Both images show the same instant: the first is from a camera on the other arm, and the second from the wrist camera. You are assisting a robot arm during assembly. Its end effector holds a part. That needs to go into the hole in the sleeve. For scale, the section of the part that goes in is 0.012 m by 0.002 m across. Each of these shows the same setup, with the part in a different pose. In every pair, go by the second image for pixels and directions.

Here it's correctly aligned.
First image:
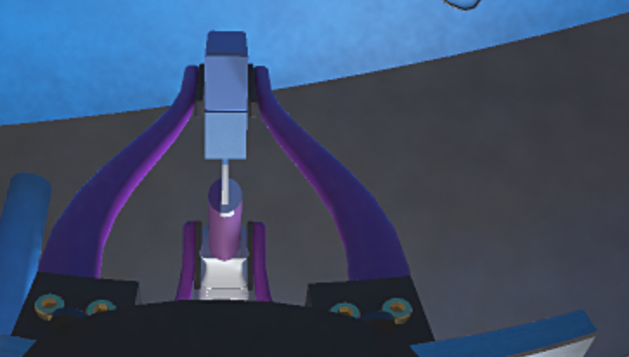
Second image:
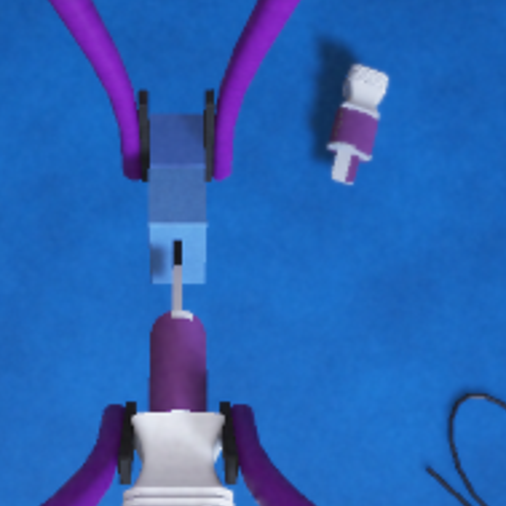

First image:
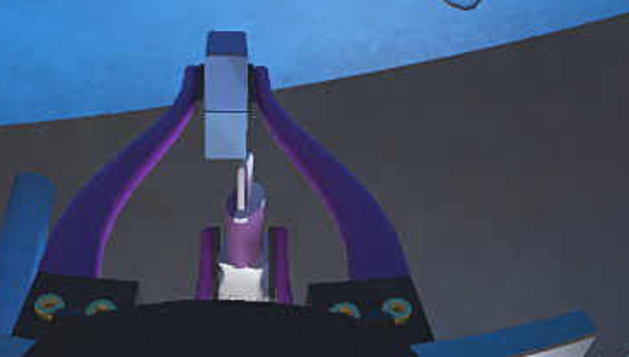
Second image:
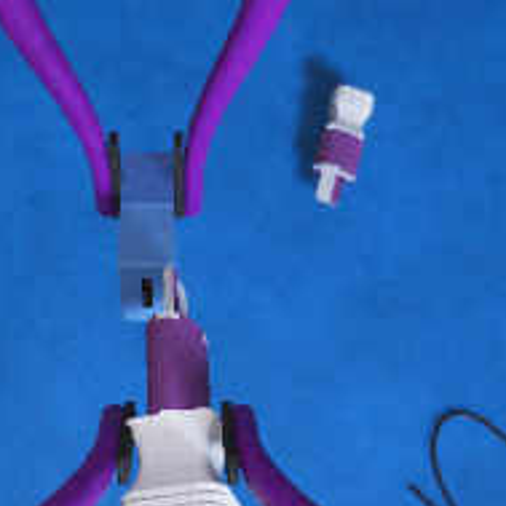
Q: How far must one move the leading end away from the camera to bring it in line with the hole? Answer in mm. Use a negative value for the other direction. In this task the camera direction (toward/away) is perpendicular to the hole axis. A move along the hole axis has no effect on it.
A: 9.1

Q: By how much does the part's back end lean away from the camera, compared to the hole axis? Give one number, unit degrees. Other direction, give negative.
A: -0.2

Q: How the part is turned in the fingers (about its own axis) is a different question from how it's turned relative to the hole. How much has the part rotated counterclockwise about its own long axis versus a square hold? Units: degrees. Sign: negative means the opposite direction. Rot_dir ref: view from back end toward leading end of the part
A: 15.4
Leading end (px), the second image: x=175, y=278
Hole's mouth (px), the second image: x=147, y=294
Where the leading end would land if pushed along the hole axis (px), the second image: x=175, y=271
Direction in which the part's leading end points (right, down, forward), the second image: [-0.01, -0.79, 0.61]

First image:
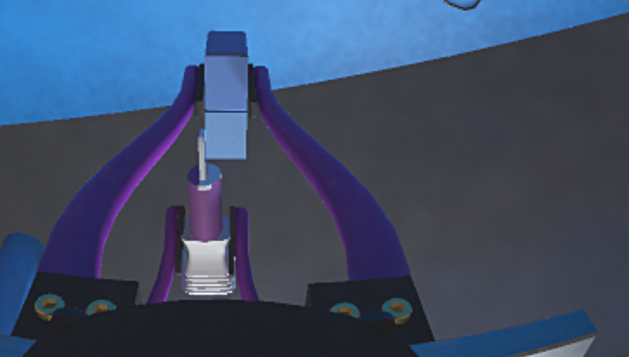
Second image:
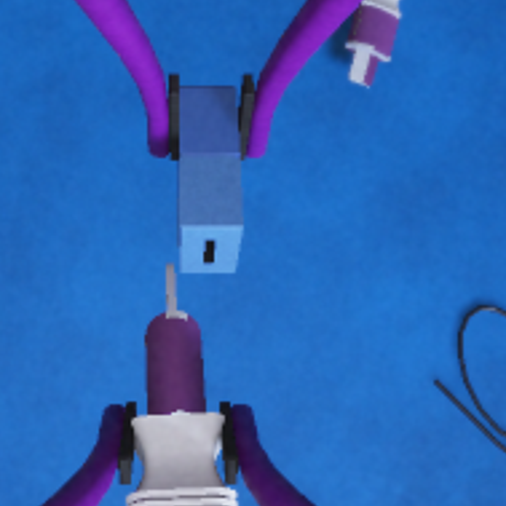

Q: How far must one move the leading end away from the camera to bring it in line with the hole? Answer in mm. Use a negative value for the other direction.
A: -9.4

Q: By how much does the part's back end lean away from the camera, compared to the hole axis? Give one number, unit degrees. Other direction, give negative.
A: -10.9

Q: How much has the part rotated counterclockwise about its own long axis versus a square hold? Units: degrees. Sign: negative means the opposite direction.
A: 0.2
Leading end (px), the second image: x=169, y=276
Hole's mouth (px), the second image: x=209, y=252
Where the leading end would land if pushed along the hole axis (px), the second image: x=169, y=269
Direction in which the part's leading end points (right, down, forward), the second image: [-0.02, -0.81, 0.59]

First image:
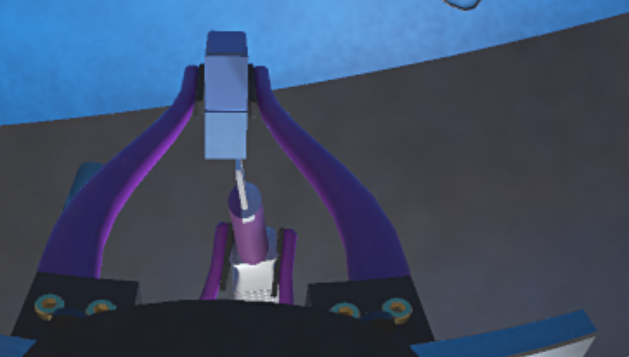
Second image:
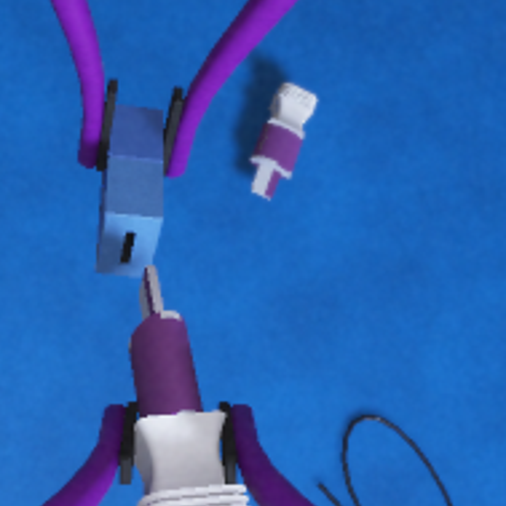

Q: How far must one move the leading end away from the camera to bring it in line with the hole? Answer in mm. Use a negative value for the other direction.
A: 0.0

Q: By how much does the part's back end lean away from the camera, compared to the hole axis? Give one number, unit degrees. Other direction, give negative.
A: 1.4

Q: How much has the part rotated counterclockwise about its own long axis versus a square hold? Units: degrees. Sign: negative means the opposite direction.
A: -11.0
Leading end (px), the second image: x=146, y=277
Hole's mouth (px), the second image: x=127, y=248
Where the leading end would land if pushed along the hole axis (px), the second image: x=146, y=248
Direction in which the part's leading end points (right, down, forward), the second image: [-0.14, -0.80, 0.58]
